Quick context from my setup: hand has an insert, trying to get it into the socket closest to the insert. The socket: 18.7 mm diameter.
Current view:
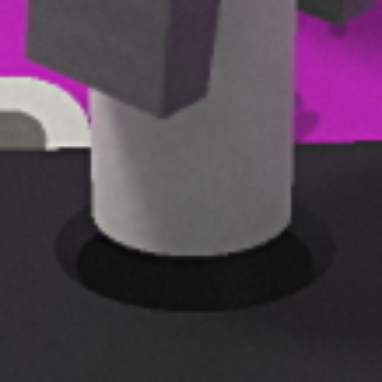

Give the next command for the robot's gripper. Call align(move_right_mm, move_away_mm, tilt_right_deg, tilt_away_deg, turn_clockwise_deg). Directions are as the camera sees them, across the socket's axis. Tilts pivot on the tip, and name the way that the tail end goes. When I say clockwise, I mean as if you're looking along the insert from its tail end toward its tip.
align(0.2, -0.1, 0, 0, 0)
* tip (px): [191, 210]
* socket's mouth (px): [194, 242]
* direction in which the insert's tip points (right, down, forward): [0.01, 0.92, 0.39]
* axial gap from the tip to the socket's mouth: 2.8 mm
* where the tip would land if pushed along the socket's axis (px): [192, 242]
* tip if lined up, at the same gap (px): [194, 211]
